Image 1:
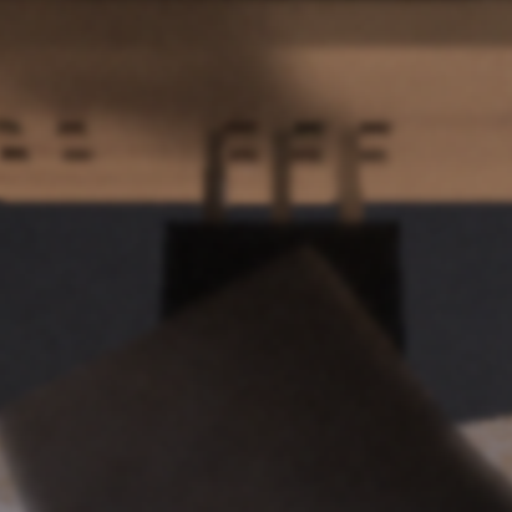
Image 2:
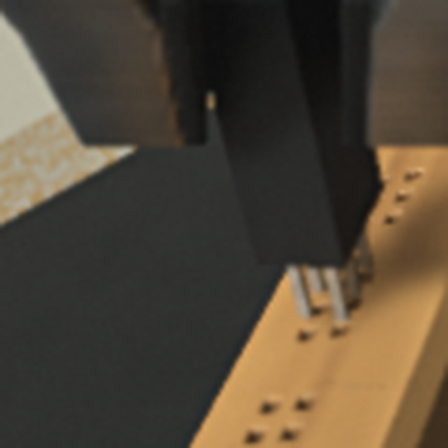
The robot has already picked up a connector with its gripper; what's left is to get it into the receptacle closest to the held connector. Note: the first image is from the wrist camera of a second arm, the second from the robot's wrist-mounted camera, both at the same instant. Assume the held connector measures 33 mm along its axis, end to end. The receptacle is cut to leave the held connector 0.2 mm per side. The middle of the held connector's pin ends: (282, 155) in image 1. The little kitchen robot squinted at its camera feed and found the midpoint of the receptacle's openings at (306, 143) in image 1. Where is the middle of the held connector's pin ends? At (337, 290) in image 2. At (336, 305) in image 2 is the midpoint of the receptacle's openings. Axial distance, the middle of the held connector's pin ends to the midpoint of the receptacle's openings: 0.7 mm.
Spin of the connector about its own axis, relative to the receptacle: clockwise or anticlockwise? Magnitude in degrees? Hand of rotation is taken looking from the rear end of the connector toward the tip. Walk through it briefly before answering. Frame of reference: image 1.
Across its tip, its midline runs from (207, 155) to (357, 155)
Matched to the receptacle, that would run from (207, 155) to (357, 156)
So it's rolled about 0°
Final answer: 0°
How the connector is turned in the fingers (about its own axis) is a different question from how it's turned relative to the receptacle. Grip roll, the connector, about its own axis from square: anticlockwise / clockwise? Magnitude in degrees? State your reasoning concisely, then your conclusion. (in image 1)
Across its tip, its midline runs from (207, 155) to (357, 155)
Square in the fingers, that would run from (211, 170) to (354, 140)
So it's rolled about 19° clockwise
Final answer: Clockwise, 19°
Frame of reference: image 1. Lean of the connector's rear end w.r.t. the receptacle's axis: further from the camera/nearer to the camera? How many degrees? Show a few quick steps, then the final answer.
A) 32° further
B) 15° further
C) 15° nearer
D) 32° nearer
If it were straight, the connector would be seen about 66° from end-on
It's seen about 51° from end-on
Its rear end leans 66 - 51 = 15° nearer to the camera, so its tip points further from the camera
Final answer: C
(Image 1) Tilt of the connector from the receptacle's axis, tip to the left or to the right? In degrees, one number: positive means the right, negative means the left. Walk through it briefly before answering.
Tip at (282, 155)
10 mm back along its center line: (281, 309)
If it were straight, that would be at (282, 332)
The difference has a component of 0.5 px to the left
At about 19.86 px/mm, that's 0.5 / 19.86 = 0.0 mm
Its rear end leans asin(0.0 / 10) = 0° that way
Final answer: 0
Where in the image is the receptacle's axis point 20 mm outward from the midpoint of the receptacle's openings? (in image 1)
(309, 508)
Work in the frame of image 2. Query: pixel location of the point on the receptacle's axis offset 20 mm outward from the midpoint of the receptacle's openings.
(235, 125)
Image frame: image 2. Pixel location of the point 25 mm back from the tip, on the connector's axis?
(281, 51)
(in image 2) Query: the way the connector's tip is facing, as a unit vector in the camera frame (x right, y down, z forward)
[0.18, 0.87, 0.46]
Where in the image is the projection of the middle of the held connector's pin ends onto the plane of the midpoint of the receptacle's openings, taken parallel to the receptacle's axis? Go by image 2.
(340, 296)
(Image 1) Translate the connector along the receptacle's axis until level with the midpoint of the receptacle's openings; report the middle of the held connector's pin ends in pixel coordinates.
(282, 143)
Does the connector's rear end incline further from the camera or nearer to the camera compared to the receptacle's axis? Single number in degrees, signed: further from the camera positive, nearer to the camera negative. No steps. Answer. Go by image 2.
-9
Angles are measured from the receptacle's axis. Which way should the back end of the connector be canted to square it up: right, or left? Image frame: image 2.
It should be canted left.
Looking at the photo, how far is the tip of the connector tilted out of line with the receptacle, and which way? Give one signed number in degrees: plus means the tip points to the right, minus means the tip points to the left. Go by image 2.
-12°
